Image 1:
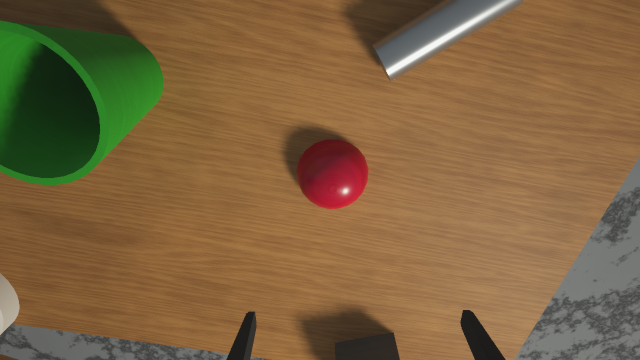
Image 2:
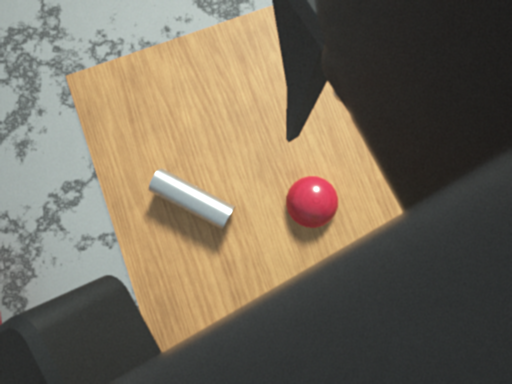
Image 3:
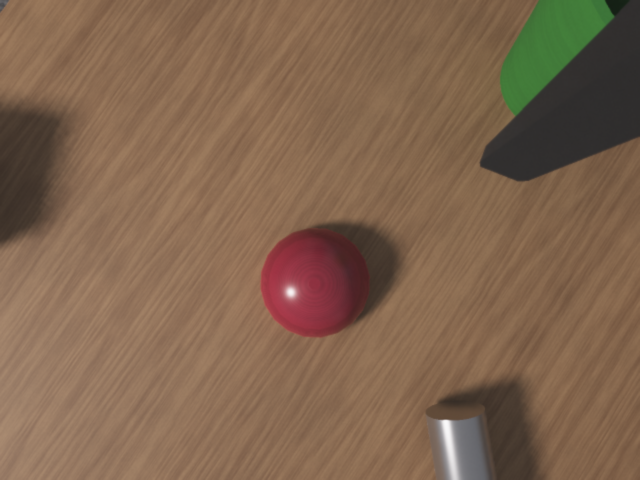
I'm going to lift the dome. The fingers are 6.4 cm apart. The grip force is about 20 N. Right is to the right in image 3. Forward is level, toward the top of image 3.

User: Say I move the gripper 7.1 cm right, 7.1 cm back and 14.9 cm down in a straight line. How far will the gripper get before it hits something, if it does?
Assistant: About 15.0 cm
